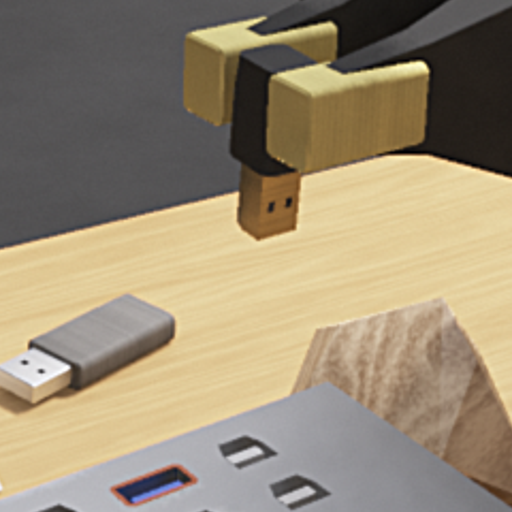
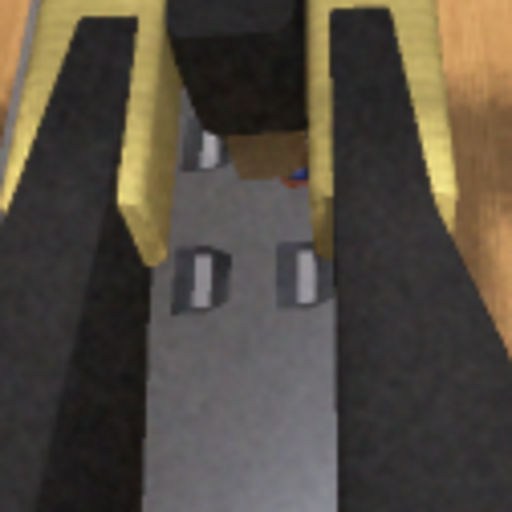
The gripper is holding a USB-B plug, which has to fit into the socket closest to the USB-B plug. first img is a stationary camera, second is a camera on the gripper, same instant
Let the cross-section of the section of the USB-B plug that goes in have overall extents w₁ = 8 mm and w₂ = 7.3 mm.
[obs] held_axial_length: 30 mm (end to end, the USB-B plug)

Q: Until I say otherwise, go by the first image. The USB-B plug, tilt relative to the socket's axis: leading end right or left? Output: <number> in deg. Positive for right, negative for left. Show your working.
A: Leading end at (263, 227)
20 mm back along its center line: (273, 114)
If it were straight, that would be at (270, 113)
The difference has a component of 3.3 px right
At about 6.28 px/mm, that's 3.3 / 6.28 = 0.5 mm
Its tail end leans asin(0.5 / 20) = 1° that way, so its leading end points left
Final answer: -1

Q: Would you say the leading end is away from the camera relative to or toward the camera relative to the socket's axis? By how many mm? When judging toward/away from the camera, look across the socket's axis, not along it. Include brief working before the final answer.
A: The first image: leading end at (263, 227), socket at (245, 450)
The second image: leading end at (276, 141), socket at (305, 274)
Let g be the gap along the axis, d the offset away from the first image's camera, and s the offset to the right in the first image
s ≈ 0.7 mm
In the first image it looks 35.2 mm out along the axis: 0.85 g + 0.53 d = 35.2
In the second image it looks 12.7 mm out along the axis: 0.32 g - 0.73 d - 0.6 s = 12.7
Solving: g = 41.3 mm, d = 0.1 mm
Final answer: 0.1 mm away
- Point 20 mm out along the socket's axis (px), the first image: (251, 345)
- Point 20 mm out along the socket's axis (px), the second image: (293, 214)
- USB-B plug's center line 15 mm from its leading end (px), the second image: (255, 70)
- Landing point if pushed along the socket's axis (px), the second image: (304, 280)
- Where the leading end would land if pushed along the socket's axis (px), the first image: (249, 449)
